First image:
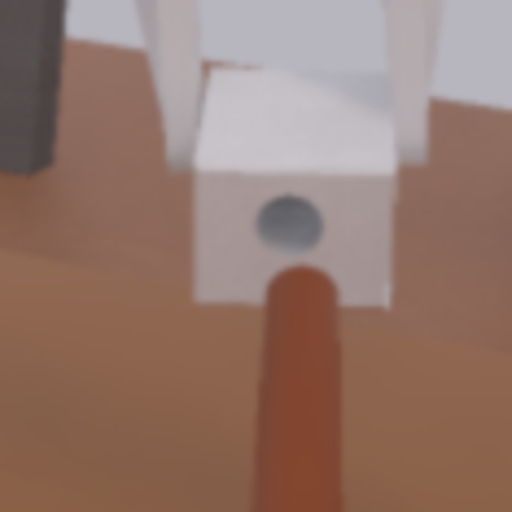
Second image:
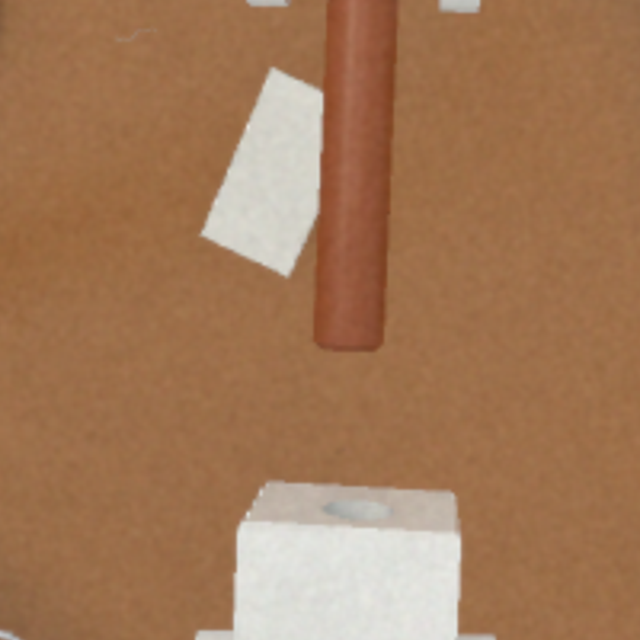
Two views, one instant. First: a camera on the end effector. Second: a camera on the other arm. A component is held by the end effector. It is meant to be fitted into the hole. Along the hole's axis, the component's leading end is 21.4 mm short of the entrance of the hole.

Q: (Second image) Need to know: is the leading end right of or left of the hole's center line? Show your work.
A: Leading end at (348, 349), hole at (358, 510)
Gap along the axis ≈ 21.4 mm
Pushed straight in, it lands at (341, 514)
Its miss has a component of 16.7 px left
Scale that way ≈ 7.68 px/mm
Offset = 16.7 / 7.68 = 2.2 mm
Answer: left

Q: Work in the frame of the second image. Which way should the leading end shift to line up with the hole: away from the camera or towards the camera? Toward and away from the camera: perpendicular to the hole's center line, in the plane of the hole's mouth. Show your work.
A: The second image: leading end at (348, 349), hole at (358, 510)
The first image: leading end at (302, 293), hole at (289, 225)
Let g be the gap along the axis, d the offset away from the second image's camera, and s the offset to the right in the second image
s ≈ -2.2 mm
In the second image it looks 20.0 mm out along the axis: 0.97 g + 0.26 d = 20.0
In the first image it looks 8.2 mm out along the axis: 0.5 g + 0.86 d + 0.07 s = 8.2
Solving: g = 21.3 mm, d = -2.7 mm
Answer: away
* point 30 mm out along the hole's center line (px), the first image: (284, 352)
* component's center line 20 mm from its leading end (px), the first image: (299, 392)
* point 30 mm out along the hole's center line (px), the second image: (367, 282)
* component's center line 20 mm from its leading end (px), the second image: (354, 194)
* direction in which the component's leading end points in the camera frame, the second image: [-0.04, 1.00, 0.00]
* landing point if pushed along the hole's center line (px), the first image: (304, 208)
